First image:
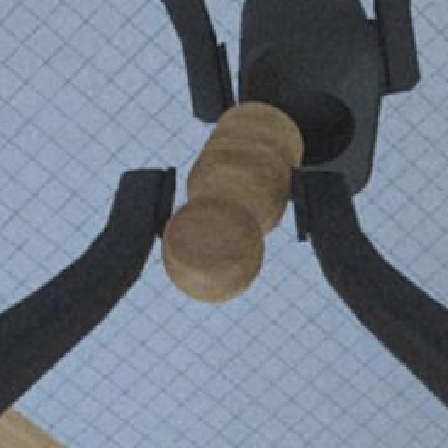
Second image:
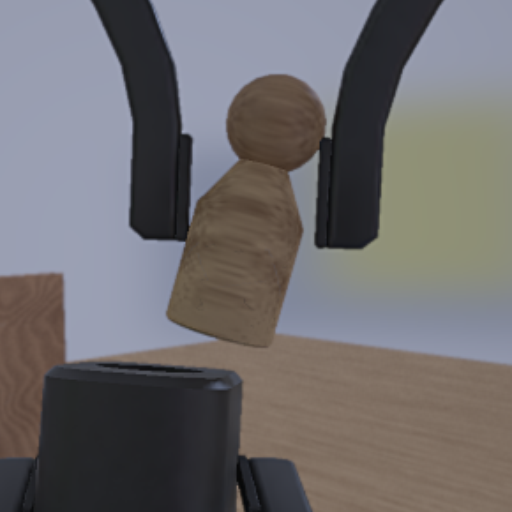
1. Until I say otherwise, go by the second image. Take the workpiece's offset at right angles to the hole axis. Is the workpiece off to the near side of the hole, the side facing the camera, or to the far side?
near
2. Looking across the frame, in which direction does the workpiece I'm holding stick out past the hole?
To the right.
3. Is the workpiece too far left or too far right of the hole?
right
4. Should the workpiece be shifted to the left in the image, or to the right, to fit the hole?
It should be shifted to the left.
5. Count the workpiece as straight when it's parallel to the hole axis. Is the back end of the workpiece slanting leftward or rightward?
It slants rightward.
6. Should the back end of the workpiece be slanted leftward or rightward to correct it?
It should be slanted leftward.
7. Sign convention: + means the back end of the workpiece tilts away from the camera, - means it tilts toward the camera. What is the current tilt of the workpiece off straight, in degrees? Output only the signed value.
-8
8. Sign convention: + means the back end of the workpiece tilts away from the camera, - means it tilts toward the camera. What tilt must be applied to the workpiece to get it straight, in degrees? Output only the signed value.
+8
